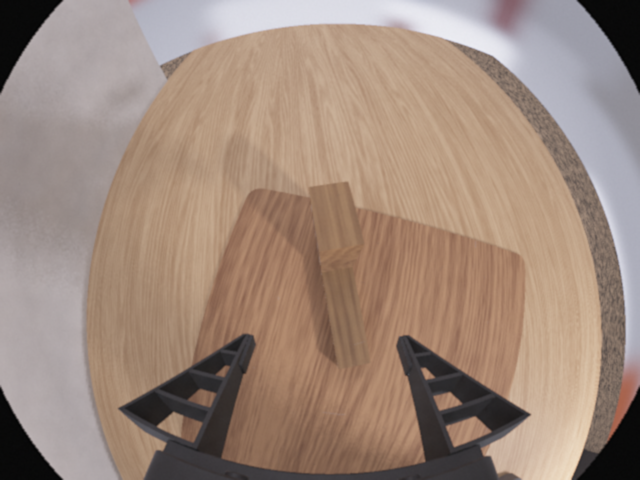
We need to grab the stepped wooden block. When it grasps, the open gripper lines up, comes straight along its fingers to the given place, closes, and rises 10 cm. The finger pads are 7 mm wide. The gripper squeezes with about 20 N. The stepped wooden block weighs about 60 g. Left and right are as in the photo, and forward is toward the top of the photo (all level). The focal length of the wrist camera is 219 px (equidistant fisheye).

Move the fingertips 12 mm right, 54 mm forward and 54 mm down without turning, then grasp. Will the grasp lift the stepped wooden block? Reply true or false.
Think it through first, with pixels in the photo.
Open fingertips: (299, 255) and (385, 255)
Their height above the table: 36 mm
Way in: clear.
The fingers overlap it by 15 mm from their tips.
Width at the pads: 26 mm
Once gripped, the pads press on it about 5° from head-on.
Weight: about 60 g
Center of mass: (336, 255)
The pads can hold that.
Answer: true
